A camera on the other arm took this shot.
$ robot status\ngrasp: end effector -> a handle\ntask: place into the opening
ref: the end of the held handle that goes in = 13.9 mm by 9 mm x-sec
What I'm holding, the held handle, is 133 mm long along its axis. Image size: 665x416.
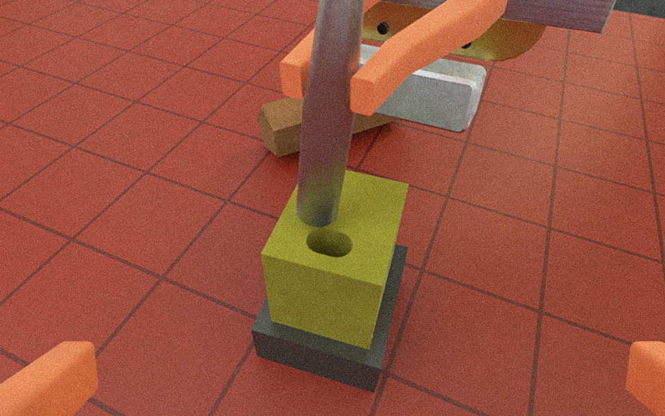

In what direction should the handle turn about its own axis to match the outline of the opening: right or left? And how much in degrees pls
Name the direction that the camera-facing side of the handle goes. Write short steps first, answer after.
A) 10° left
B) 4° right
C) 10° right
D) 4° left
Across its leading end, its midline runs from (303, 218) to (327, 222)
Matched to the opening, that would run from (304, 217) to (327, 224)
So it's rolled about 10° right
So: A
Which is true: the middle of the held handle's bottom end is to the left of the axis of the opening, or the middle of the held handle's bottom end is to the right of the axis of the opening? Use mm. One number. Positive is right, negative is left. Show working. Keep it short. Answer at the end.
Leading end at (315, 220), opening at (329, 242)
Gap along the axis ≈ 0.5 mm
Pushed straight in, it lands at (315, 221)
Its miss has a component of 14.0 px left
Scale that way ≈ 3.0 px/mm
Offset = 14.0 / 3.0 = 4.7 mm
So: -4.7
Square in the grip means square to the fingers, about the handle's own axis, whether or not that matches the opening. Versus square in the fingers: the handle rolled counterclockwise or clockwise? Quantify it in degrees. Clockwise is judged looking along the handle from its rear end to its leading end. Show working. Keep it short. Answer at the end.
Across its leading end, its midline runs from (303, 218) to (327, 222)
Square in the fingers, that would run from (305, 215) to (326, 225)
So it's rolled about 19° counterclockwise
So: 19° counterclockwise
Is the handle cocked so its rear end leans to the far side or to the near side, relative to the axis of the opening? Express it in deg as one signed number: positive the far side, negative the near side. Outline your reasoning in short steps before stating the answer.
If it were straight, the handle would be seen about 42° from end-on
It's seen about 39° from end-on
Its rear end leans 42 - 39 = 3° to the near side, so its leading end points to the far side
So: -3
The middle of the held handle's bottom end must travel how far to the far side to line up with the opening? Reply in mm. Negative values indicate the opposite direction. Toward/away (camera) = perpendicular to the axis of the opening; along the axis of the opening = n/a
-8.9
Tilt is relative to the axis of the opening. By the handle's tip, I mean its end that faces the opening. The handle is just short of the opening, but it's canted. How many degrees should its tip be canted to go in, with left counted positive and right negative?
-4°
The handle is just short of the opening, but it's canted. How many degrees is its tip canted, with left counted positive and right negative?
+4°
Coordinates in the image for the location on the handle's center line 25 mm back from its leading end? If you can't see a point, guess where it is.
(322, 167)
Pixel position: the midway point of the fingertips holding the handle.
(325, 88)
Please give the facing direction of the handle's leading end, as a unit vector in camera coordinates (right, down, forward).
[-0.11, 0.65, 0.75]
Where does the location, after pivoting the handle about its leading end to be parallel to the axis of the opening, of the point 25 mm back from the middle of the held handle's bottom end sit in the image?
(315, 164)
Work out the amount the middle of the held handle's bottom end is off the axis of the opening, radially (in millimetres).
10.1
